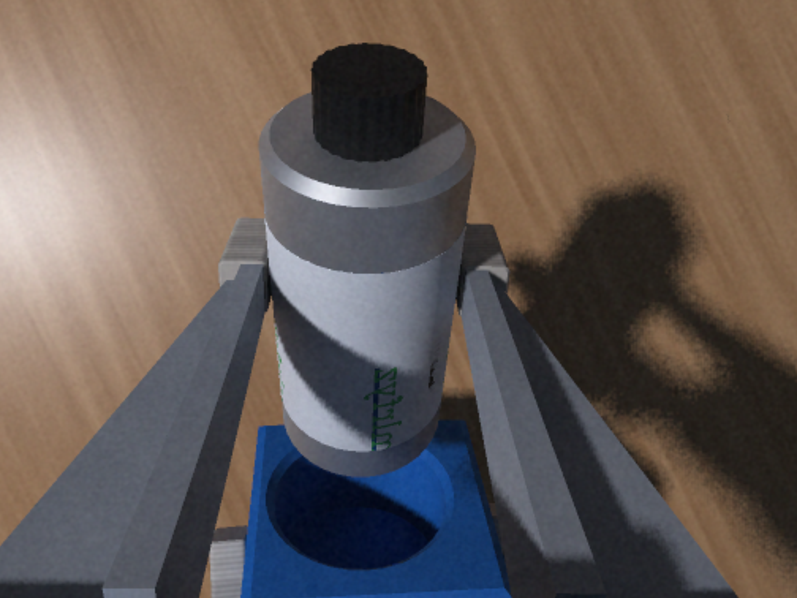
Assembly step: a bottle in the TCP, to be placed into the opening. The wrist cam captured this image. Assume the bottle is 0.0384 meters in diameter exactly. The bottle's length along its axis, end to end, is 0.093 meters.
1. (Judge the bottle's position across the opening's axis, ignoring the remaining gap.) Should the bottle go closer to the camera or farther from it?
Closer

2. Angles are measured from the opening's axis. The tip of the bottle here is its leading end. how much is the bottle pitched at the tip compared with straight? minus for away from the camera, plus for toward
-15°
